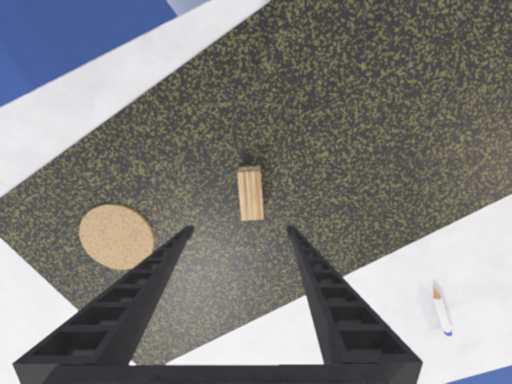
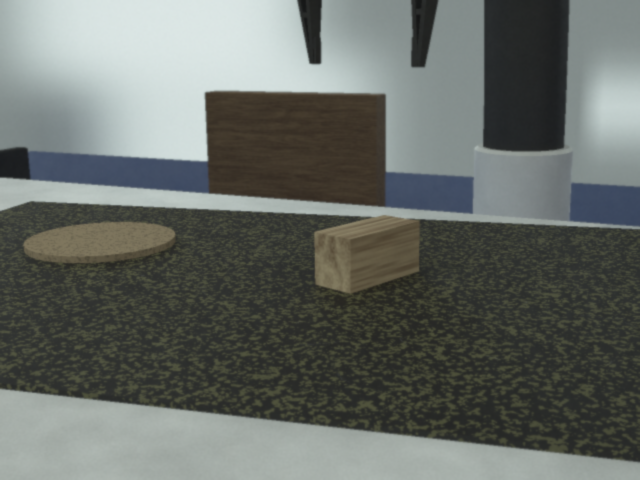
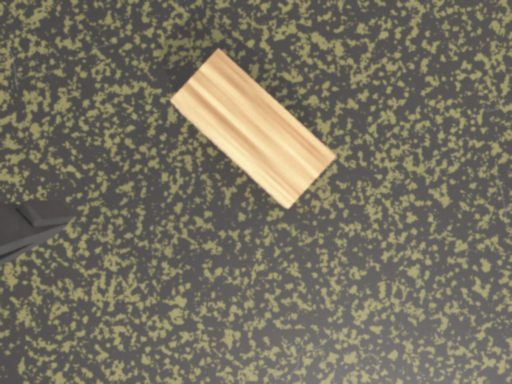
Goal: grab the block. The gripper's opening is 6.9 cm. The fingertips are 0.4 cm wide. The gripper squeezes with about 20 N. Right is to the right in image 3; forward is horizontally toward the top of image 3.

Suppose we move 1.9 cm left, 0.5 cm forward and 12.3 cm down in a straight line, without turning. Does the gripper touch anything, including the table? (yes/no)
yes
